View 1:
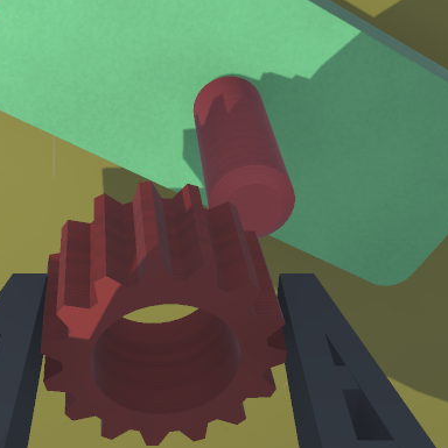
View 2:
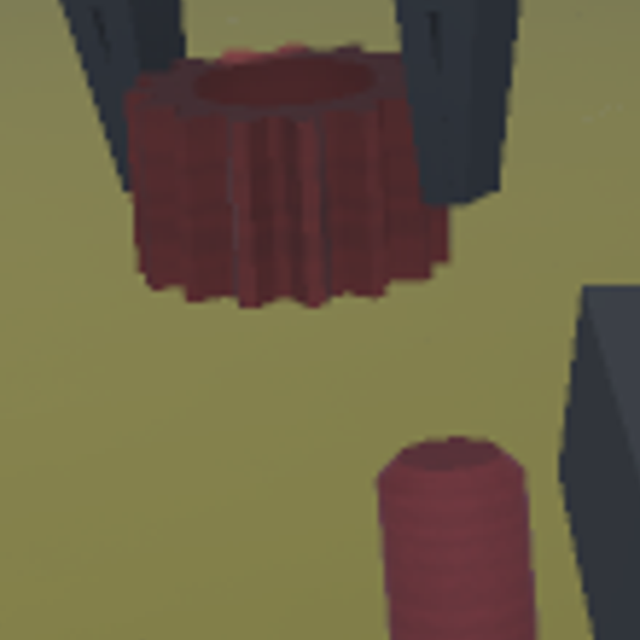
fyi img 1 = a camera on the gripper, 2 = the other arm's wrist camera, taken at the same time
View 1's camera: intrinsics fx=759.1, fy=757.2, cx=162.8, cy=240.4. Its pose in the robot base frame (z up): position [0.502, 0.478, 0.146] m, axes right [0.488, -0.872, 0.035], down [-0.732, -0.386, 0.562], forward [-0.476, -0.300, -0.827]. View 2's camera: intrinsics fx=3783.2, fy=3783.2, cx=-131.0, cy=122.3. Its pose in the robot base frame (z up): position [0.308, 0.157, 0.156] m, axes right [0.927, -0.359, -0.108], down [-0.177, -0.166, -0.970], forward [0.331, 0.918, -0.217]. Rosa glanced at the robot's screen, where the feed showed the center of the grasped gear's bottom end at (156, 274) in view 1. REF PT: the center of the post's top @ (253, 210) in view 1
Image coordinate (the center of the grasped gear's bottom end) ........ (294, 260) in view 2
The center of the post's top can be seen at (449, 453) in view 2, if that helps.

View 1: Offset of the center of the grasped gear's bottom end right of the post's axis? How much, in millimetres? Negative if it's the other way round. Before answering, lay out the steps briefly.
Leading end at (156, 274), post at (253, 210)
Gap along the axis ≈ 15.9 mm
Pushed straight on, it lands at (153, 208)
Its miss has a component of 99.2 px left
Scale that way ≈ 6.83 px/mm
Offset = 99.2 / 6.83 = 14.5 mm
So: -14.5
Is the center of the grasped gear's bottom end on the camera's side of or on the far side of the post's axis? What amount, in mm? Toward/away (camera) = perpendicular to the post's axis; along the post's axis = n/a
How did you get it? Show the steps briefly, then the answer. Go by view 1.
View 1: leading end at (156, 274), post at (253, 210)
View 2: leading end at (294, 260), post at (449, 453)
Let g be the gap along the axis, d the offset away from view 1's camera, and s the offset to the right in view 1
s ≈ -14.5 mm
In view 1 it looks 4.9 mm out along the axis: 0.54 g + 0.83 d + 0.1 s = 4.9
In view 2 it looks 17.8 mm out along the axis: 0.95 g - 0.29 d - 0.13 s = 17.8
Solving: g = 15.9 mm, d = -2.7 mm
So: 2.7 mm to the camera's side
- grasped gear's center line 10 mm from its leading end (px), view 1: (161, 324)
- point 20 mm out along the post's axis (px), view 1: (274, 294)
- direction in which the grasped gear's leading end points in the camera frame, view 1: [-0.08, -0.57, 0.82]
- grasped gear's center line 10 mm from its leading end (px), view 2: (287, 151)
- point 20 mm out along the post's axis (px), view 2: (431, 231)
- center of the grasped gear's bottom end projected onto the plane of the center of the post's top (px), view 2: (309, 433)
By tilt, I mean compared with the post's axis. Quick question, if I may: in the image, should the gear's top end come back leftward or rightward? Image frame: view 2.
It should come back 2° leftward.
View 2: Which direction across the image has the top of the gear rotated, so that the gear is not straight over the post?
Right
